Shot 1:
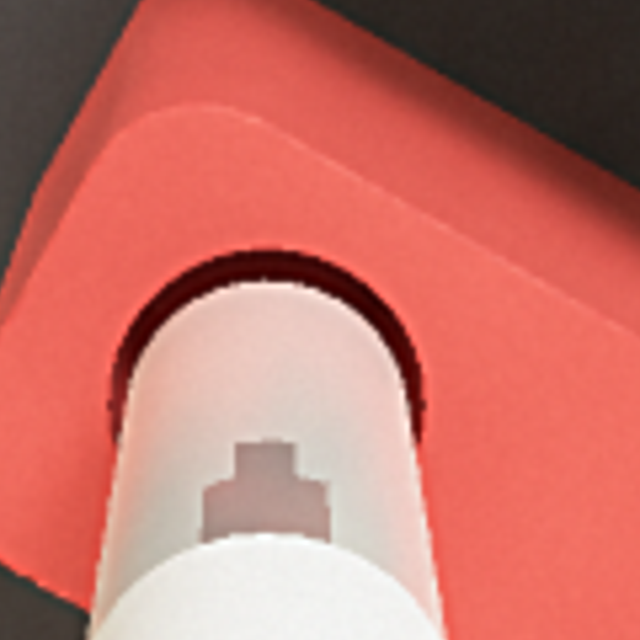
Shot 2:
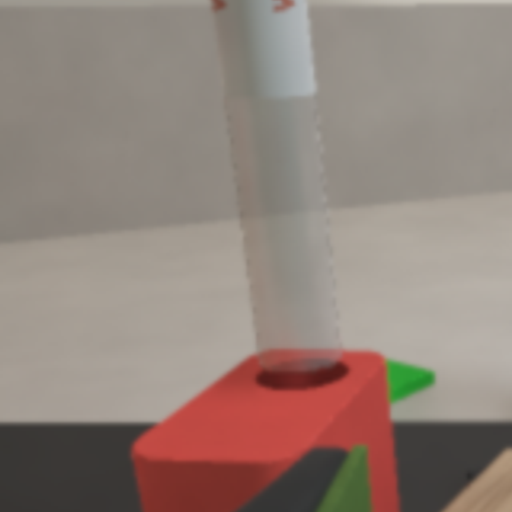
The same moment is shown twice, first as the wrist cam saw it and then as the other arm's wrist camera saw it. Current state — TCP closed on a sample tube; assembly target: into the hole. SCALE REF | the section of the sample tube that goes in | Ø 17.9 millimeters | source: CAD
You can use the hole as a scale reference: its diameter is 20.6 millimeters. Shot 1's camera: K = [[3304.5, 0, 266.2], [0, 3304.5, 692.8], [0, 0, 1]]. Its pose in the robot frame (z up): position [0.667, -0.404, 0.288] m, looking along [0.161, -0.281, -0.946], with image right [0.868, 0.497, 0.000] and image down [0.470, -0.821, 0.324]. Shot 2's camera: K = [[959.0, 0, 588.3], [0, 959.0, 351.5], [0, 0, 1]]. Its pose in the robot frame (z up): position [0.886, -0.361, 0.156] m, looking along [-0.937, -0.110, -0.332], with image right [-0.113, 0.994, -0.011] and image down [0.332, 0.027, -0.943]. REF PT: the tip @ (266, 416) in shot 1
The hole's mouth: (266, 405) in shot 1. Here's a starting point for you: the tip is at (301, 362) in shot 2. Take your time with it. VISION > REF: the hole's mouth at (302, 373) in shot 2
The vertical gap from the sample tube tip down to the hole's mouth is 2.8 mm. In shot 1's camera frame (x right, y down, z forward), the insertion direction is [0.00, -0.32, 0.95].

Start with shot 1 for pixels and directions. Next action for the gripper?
It's lined up and straight, so push it straight in.
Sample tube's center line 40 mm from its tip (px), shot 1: (266, 603)
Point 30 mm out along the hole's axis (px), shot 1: (266, 534)
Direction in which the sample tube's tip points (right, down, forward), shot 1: [0.00, -0.32, 0.95]
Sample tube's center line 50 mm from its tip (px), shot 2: (274, 134)
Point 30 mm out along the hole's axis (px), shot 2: (287, 243)
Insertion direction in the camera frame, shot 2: [0.01, 0.94, 0.33]
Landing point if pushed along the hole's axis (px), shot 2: (302, 373)
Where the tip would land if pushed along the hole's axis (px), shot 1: (266, 405)
